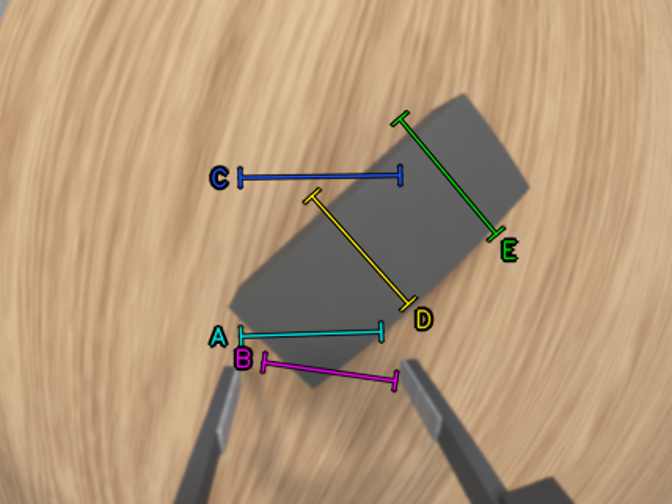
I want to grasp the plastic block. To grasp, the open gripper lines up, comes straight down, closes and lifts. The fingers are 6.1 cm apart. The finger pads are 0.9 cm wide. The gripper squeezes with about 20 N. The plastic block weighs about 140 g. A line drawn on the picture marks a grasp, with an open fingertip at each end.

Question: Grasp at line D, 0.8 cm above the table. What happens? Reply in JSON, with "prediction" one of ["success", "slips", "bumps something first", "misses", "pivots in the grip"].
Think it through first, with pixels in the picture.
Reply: Open fingertips: (311, 196) and (408, 303)
Way in: clear.
The fingers overlap it by 2.1 cm from their tips.
Width at the pads: 4.4 cm
Once gripped, the pads press on it head-on.
Weight: about 140 g
Center of mass: (384, 238), 1.0 cm horizontally from the middle of where it's gripped
The pads can hold that.
Answer: {"prediction": "success"}
